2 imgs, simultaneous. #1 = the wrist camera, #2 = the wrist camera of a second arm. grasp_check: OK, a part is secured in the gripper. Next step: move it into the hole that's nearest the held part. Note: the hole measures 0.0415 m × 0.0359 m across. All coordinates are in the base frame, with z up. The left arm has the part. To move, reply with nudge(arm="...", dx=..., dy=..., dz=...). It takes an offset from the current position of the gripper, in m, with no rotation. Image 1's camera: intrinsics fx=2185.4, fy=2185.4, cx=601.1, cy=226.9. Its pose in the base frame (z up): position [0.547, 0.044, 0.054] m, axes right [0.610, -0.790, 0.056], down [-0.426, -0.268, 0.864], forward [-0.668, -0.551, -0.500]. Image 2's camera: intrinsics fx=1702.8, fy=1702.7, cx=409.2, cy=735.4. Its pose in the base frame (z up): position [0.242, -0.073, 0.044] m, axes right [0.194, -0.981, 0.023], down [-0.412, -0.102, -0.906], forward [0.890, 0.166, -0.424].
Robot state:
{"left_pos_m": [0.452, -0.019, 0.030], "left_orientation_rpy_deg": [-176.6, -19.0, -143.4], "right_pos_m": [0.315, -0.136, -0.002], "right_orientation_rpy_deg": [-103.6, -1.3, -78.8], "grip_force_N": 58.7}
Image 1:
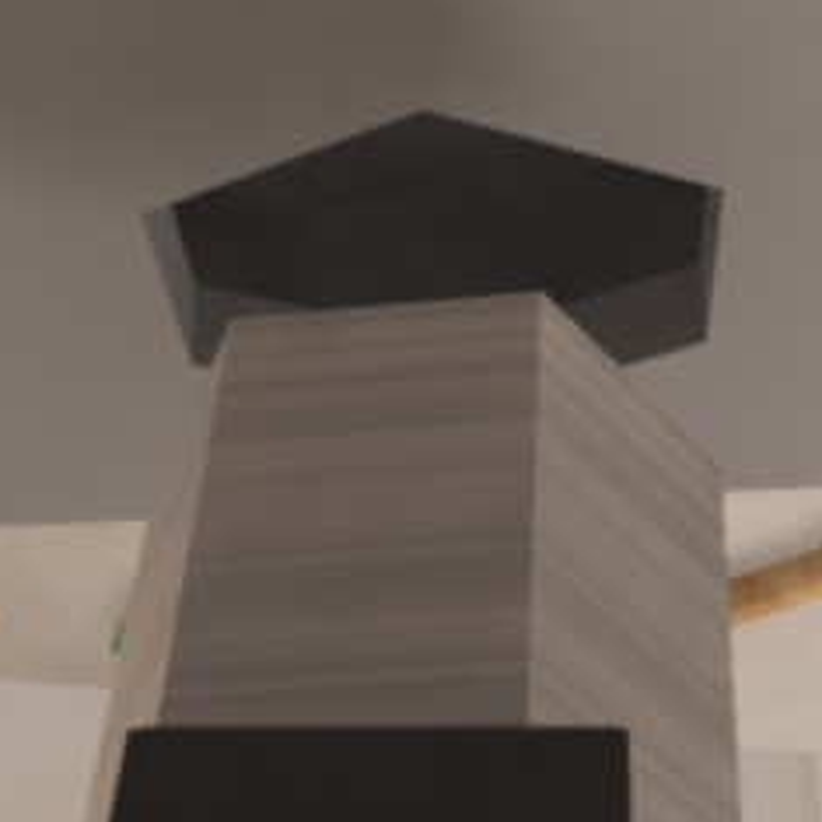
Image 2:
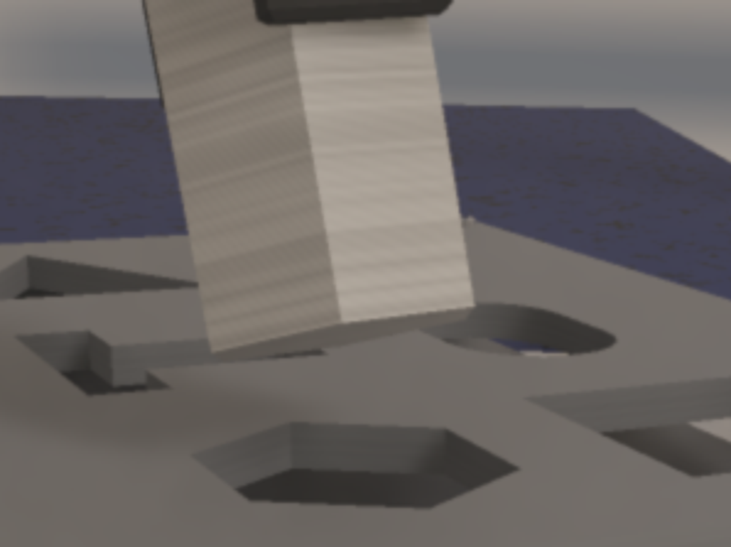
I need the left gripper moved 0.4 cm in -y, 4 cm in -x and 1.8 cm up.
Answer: nudge(arm="left", dx=-0.040, dy=-0.004, dz=0.018)

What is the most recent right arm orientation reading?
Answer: [-103.6, -1.3, -78.8]

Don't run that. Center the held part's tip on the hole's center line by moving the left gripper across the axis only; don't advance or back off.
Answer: nudge(arm="left", dx=-0.001, dy=-0.002, dz=0.000)
